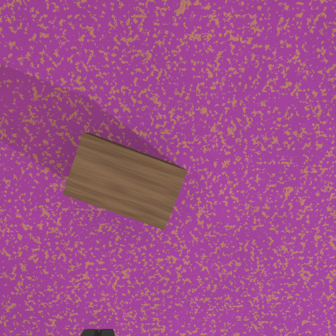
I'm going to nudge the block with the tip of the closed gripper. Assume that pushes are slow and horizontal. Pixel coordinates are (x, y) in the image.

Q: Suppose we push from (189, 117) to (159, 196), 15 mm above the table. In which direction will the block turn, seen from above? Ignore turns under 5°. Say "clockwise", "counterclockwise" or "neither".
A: clockwise
